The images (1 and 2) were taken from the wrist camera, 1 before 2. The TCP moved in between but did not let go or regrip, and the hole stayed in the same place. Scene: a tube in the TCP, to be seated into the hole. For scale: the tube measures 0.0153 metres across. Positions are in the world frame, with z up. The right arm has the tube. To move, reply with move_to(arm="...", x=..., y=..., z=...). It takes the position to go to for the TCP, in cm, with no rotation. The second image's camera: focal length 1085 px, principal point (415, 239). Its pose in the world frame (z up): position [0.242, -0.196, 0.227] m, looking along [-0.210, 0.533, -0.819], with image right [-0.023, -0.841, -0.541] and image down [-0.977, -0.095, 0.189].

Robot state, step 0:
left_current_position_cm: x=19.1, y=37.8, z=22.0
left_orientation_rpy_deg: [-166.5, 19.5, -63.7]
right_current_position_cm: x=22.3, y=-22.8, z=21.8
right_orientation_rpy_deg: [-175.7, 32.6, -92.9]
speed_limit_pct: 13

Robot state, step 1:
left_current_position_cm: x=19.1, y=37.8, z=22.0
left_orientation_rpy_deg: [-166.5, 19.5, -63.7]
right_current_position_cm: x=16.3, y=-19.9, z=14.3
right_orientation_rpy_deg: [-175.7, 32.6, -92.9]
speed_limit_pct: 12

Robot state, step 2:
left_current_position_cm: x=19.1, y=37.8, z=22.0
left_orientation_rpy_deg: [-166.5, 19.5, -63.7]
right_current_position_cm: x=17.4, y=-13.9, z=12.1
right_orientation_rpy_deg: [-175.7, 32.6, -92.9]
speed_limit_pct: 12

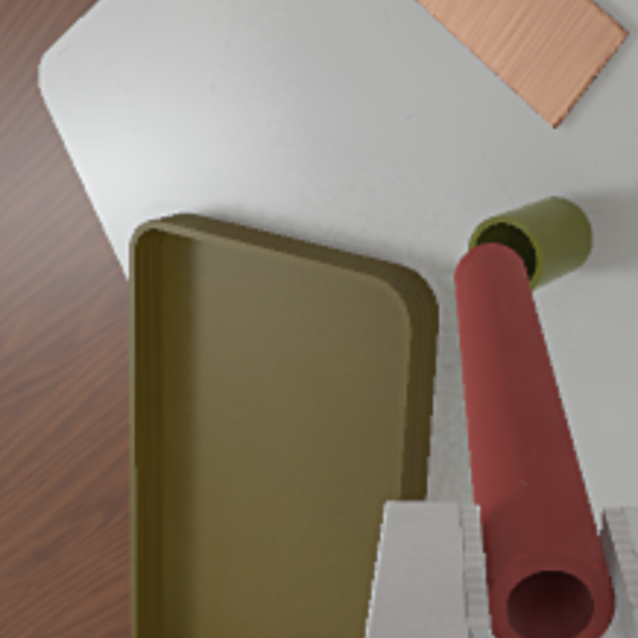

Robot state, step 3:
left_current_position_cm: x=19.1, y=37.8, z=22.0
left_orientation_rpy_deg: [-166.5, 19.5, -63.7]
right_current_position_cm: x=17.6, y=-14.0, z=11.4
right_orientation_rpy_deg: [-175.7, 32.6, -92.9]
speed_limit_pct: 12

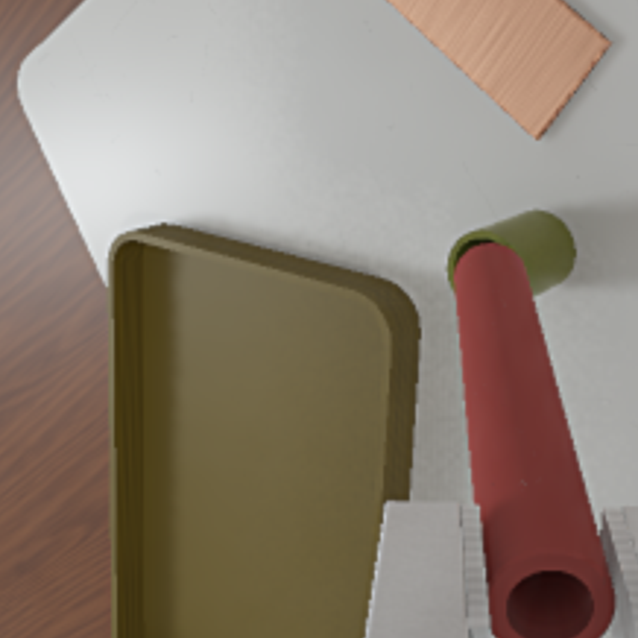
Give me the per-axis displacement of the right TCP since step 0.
x=-4.7, y=8.8, z=-10.4
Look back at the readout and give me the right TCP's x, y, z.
x=17.6, y=-14.0, z=11.4
